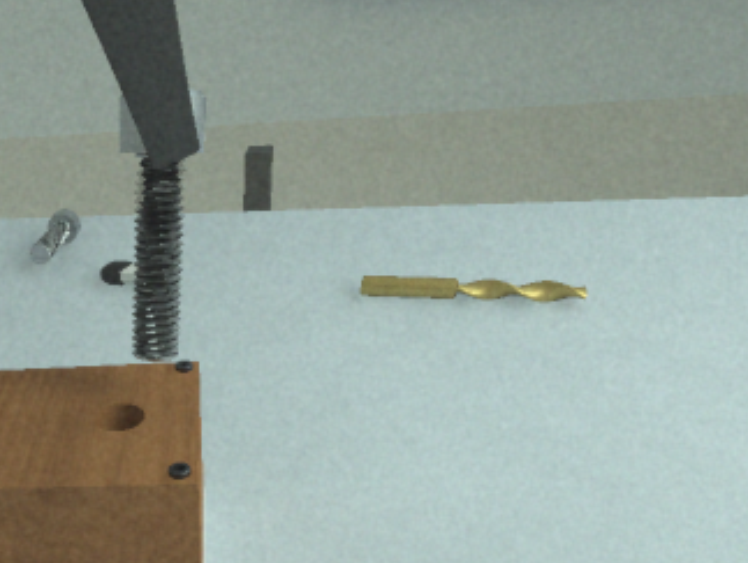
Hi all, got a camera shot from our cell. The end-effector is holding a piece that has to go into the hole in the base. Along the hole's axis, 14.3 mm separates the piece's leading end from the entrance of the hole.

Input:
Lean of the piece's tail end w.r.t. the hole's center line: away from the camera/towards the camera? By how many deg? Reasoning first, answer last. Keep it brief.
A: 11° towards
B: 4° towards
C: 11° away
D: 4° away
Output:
If it were straight, the piece would be seen about 64° from end-on
It's seen about 75° from end-on
Its tail end leans 75 - 64 = 11° away from the camera, so its tip points towards the camera
Final answer: C

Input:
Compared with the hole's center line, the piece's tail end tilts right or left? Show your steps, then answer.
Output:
Tip at (155, 355)
50 mm back along its center line: (160, 190)
If it were straight, that would be at (143, 196)
The difference has a component of 18.0 px right
At about 3.4 px/mm, that's 18.0 / 3.4 = 5.3 mm
Its tail end leans asin(5.3 / 50) = 6° that way, so its tip points left
Final answer: Right

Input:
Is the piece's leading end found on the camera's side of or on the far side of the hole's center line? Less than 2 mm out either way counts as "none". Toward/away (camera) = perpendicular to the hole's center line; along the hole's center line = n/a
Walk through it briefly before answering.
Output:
Tip at (155, 355), hole at (118, 417)
Gap along the axis ≈ 14.3 mm
Pushed straight in, it lands at (157, 393)
Its miss has a component of 20.2 px away from the camera
Scale that way ≈ 1.48 px/mm
Offset = 20.2 / 1.48 = 13.6 mm
Final answer: Far side

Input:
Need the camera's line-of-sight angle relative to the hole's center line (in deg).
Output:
59

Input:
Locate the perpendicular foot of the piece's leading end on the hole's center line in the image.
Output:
(114, 378)
